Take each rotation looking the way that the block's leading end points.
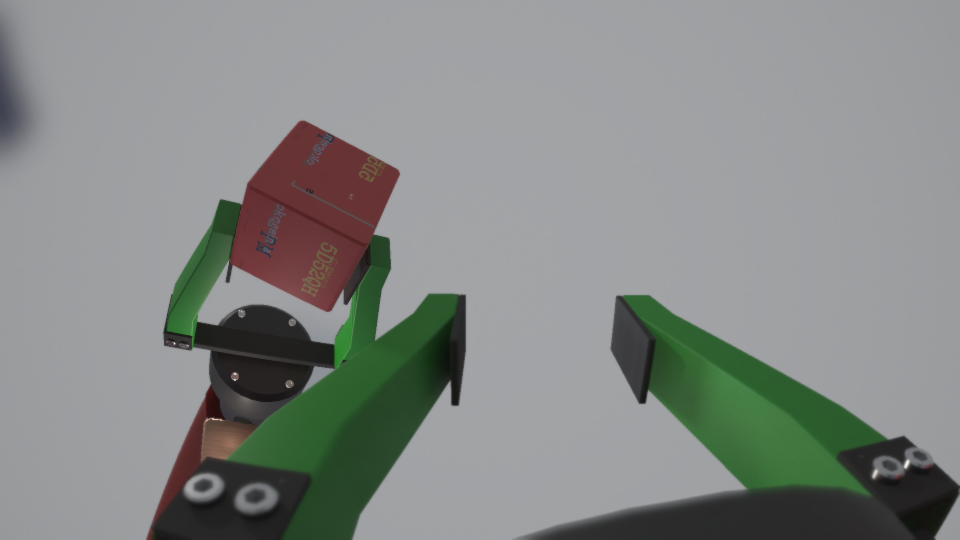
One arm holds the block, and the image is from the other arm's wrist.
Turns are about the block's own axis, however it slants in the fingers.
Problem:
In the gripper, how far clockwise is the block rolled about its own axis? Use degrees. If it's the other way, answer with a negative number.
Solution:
-19

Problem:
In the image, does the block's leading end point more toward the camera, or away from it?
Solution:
toward

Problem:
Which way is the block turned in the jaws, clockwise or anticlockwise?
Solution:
anticlockwise
